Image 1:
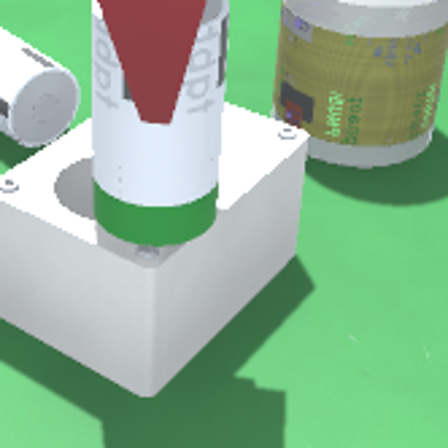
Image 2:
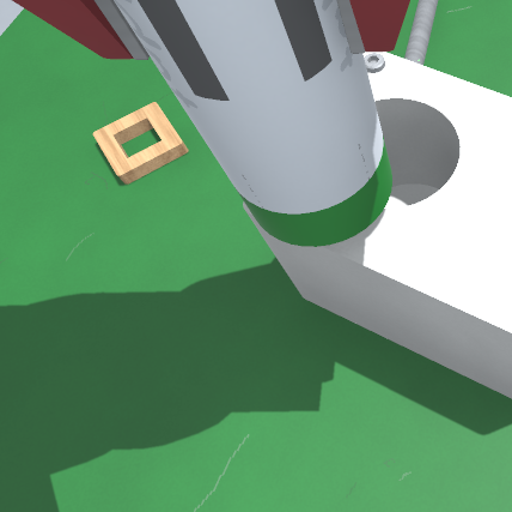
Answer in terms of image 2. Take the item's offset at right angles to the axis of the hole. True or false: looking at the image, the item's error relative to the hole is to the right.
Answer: False

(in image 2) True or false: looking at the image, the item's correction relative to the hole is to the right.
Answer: True

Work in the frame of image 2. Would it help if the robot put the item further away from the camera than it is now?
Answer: Yes

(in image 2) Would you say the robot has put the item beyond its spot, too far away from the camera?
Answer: No

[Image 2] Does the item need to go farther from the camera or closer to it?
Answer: Farther from the camera, by 8.1 mm.
